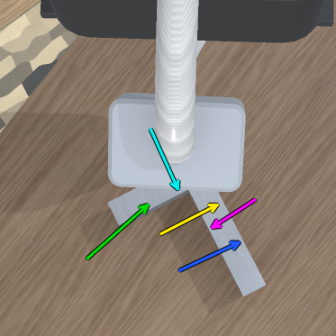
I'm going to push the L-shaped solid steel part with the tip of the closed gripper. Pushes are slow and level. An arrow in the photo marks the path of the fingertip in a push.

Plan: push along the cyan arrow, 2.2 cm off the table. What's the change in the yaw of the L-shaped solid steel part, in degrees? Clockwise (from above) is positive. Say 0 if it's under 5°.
0

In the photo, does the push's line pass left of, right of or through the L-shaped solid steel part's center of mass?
Through it

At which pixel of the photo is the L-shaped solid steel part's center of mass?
(195, 216)

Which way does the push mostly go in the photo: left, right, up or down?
down
